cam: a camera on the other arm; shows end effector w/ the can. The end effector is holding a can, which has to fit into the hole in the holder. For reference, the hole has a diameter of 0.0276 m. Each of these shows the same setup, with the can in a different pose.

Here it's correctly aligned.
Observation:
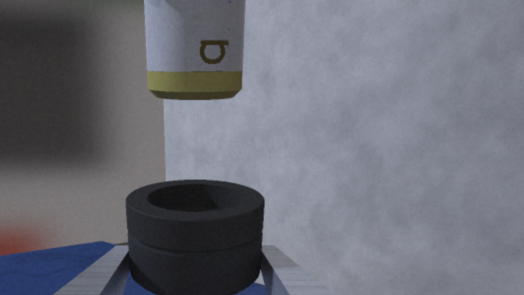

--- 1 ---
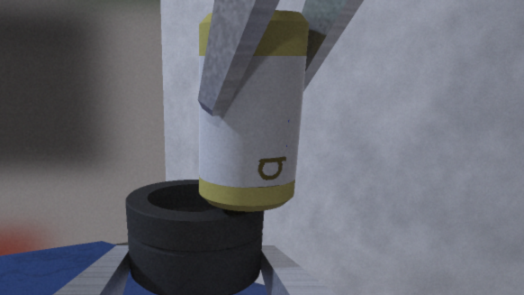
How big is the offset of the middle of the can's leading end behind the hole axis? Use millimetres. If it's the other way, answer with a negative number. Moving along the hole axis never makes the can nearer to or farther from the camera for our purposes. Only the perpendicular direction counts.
-10.8
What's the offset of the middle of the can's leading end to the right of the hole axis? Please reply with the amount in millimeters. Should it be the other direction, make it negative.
14.0
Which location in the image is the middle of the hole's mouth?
(195, 196)
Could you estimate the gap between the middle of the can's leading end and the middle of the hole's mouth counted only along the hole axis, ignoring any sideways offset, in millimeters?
2.8 mm

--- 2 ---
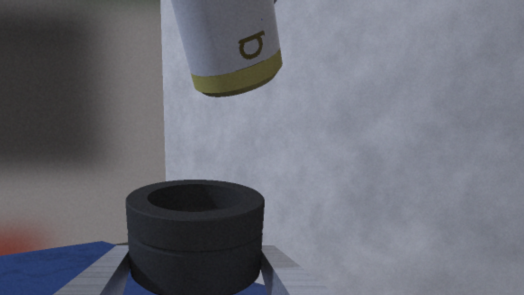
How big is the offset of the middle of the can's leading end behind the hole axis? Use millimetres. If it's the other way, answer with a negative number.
8.4
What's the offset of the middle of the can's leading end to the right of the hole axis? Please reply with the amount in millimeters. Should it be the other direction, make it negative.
11.8
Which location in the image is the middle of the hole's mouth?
(195, 196)
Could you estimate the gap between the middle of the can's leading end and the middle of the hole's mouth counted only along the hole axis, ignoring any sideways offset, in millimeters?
30.5 mm

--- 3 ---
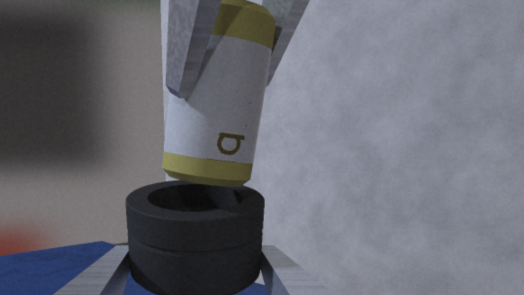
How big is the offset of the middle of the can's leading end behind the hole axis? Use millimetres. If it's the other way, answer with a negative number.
-3.2
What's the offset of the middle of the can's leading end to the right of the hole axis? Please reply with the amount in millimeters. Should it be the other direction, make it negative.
2.9
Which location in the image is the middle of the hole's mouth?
(195, 196)
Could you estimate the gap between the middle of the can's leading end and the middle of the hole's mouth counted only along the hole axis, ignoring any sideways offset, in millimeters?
5.7 mm

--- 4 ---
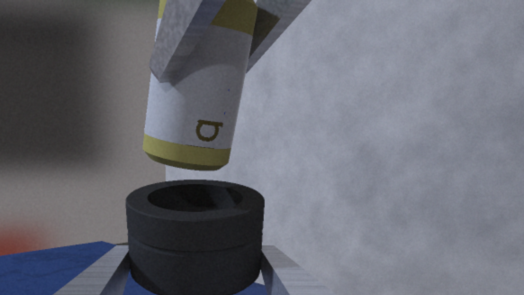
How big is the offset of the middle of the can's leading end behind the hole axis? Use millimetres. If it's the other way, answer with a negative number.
2.4
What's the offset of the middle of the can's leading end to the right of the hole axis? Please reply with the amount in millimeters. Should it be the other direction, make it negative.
-2.9
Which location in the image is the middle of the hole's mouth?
(195, 196)
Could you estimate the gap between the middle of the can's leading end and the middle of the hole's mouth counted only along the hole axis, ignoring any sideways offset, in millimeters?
9.5 mm

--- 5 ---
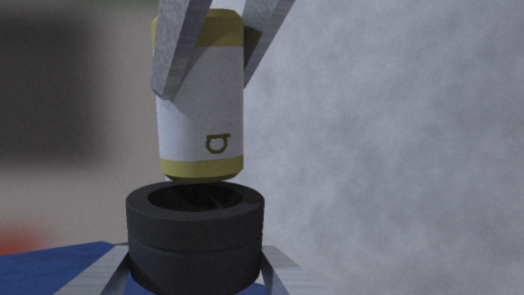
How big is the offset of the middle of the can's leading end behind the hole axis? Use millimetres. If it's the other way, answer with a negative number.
7.8
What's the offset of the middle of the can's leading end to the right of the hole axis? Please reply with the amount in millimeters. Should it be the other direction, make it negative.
2.1
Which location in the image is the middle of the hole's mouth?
(195, 196)
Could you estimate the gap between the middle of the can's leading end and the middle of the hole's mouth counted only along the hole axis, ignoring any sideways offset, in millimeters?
4.3 mm

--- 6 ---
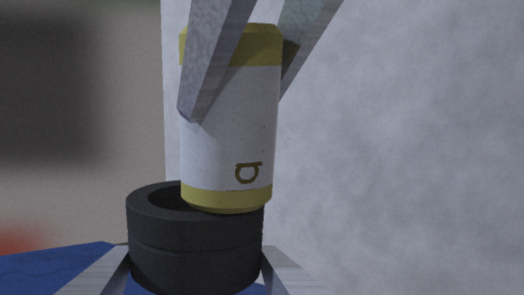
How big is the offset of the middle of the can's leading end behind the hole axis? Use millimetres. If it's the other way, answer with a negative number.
-6.9
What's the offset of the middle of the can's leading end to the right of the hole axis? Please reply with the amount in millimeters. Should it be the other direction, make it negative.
8.7
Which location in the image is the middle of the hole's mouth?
(195, 196)
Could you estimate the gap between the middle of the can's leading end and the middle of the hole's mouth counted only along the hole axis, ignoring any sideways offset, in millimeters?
0.8 mm

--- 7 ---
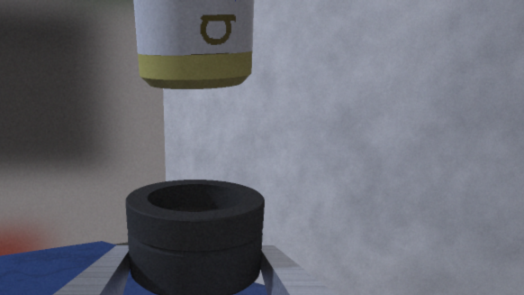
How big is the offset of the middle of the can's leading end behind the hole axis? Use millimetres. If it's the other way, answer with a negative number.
-19.0
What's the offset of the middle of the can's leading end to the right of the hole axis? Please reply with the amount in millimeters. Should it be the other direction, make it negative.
0.2
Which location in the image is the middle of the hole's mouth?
(195, 196)
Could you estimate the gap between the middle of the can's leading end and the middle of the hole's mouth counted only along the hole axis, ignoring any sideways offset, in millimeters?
31.6 mm
